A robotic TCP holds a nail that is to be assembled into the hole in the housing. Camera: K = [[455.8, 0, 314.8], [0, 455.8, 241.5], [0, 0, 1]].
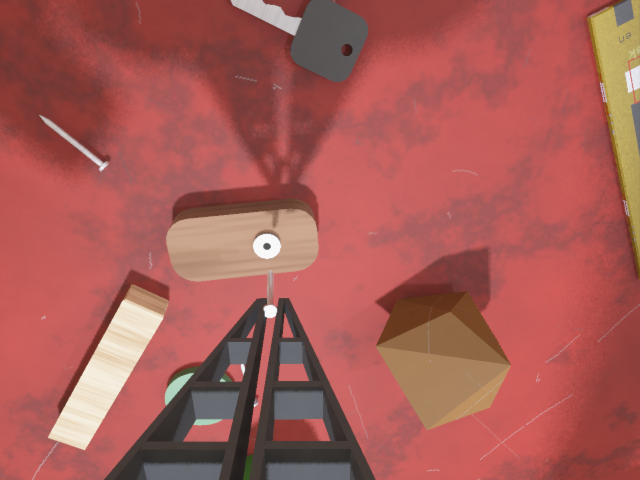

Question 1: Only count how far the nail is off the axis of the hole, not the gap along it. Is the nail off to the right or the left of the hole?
It's off to the right.
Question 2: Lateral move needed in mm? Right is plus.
-1.5 mm
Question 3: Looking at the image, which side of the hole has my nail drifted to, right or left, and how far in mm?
Right, 1.5 mm
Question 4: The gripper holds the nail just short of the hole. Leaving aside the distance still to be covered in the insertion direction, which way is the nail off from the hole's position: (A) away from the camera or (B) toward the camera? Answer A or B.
A
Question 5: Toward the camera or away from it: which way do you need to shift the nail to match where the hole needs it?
Toward
